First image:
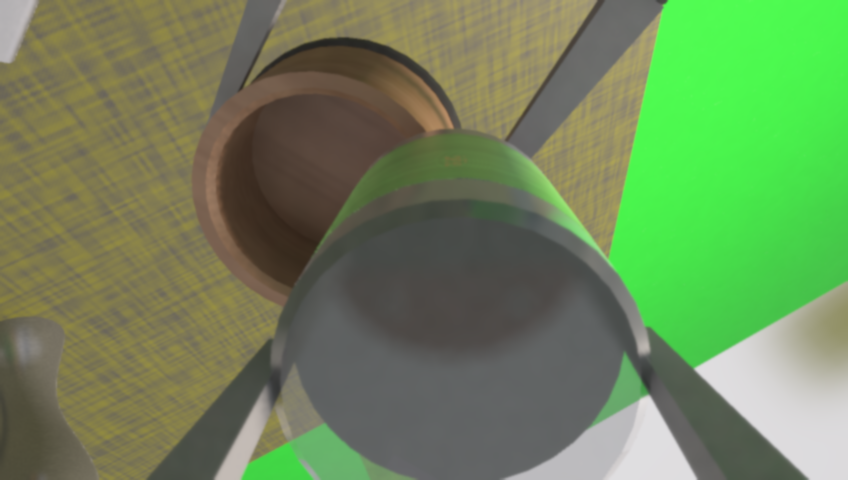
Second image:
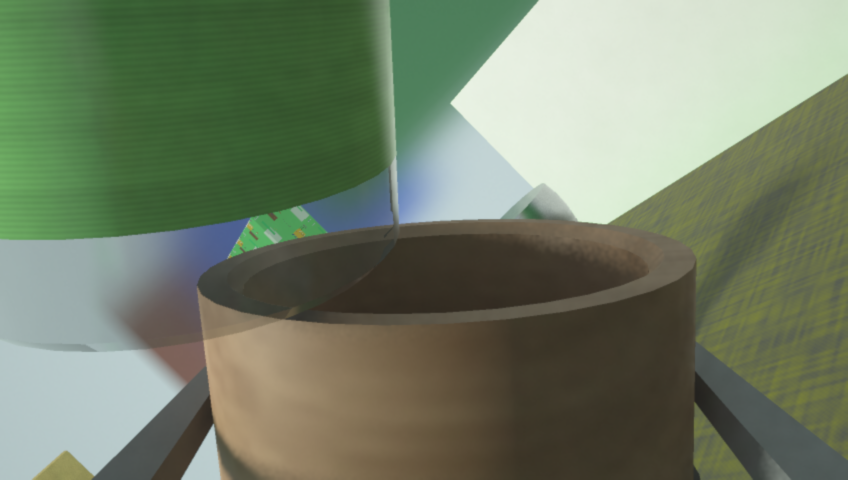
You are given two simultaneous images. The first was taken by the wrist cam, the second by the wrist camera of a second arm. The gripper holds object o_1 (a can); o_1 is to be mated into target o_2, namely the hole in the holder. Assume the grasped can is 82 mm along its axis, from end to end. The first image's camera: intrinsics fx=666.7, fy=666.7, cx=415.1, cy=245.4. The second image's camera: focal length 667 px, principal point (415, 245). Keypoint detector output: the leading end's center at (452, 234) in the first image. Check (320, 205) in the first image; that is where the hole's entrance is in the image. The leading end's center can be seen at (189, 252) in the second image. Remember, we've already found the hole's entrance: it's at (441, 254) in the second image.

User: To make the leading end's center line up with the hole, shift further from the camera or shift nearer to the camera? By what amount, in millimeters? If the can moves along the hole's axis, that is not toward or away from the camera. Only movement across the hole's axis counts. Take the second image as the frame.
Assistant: further, 8.7 mm
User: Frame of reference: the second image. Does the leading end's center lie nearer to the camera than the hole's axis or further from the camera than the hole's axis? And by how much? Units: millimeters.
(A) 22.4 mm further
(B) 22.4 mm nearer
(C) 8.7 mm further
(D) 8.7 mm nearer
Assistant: D
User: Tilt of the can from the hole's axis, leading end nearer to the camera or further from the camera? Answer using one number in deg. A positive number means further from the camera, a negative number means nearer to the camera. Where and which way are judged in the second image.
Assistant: 11
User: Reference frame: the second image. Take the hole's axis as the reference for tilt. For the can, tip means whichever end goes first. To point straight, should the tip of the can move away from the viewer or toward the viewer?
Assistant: toward
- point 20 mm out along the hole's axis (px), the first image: (301, 238)
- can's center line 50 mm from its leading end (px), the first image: (455, 307)
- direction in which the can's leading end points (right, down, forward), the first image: [0.04, -0.29, 0.96]
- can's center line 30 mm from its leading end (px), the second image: (149, 10)
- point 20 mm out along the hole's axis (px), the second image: (434, 121)
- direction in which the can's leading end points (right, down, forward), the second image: [0.03, 0.93, 0.36]
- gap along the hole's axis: 5.0 mm
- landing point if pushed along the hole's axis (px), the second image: (194, 289)
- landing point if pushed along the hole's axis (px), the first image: (453, 226)
